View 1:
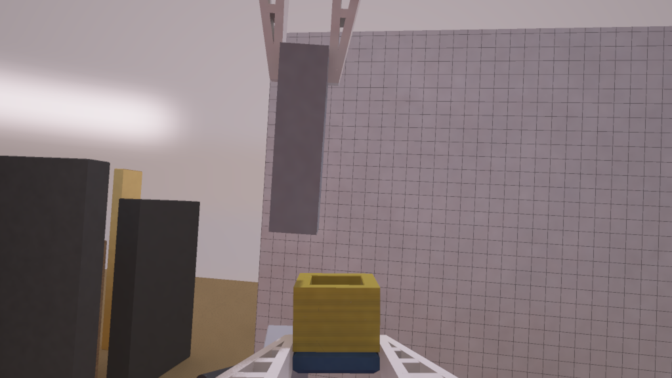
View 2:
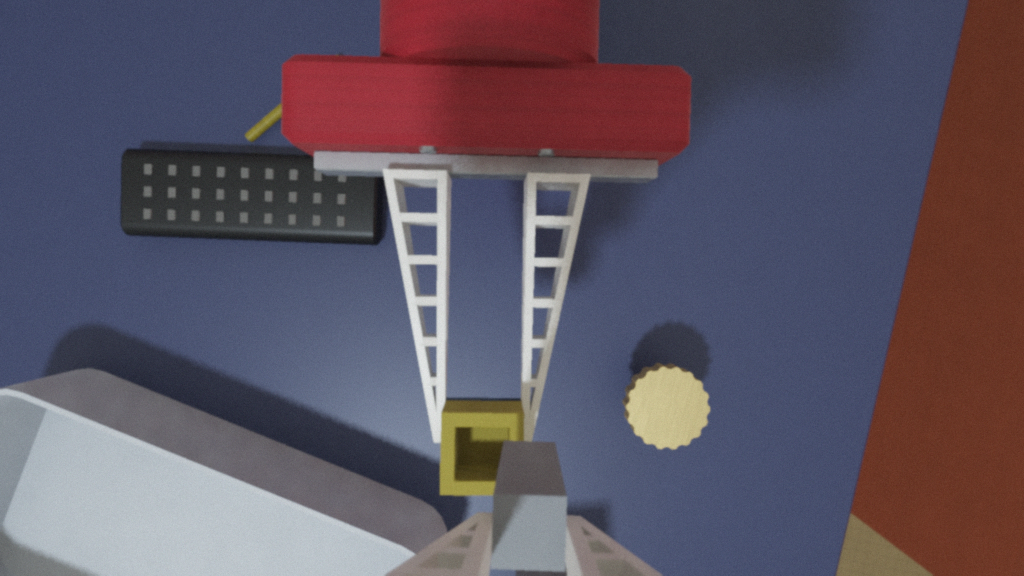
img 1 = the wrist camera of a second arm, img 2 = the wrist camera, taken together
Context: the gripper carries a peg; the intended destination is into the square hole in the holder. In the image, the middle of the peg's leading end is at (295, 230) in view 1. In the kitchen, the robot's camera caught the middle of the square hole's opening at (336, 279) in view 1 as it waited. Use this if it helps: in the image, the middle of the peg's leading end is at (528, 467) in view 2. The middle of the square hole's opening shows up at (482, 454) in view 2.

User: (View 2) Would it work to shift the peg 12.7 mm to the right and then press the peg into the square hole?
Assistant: Not yet. That move goes the wrong way. Tilt the peg's tail end 3 degrees to the right and 5 degrees away from the viewer, pivoting on its leading end. Move the peg 12.7 mm to the left. Then push it straight in.
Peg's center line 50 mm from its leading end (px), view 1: (305, 62)
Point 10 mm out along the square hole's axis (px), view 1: (336, 246)
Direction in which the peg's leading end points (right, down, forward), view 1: [-0.07, 1.00, 0.05]
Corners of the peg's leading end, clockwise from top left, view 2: (503, 440), (555, 442), (553, 494), (502, 492)
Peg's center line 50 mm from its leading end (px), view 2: (529, 526)
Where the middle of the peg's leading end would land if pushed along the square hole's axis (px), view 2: (525, 451)
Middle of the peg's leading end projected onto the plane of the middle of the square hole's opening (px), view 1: (294, 280)
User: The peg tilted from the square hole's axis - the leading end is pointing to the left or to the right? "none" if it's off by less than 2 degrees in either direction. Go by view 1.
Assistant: Left
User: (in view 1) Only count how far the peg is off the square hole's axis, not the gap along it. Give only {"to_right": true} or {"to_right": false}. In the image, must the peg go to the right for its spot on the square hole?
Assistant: {"to_right": true}
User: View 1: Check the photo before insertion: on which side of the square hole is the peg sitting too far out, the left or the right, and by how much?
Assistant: The left, 12.7 mm
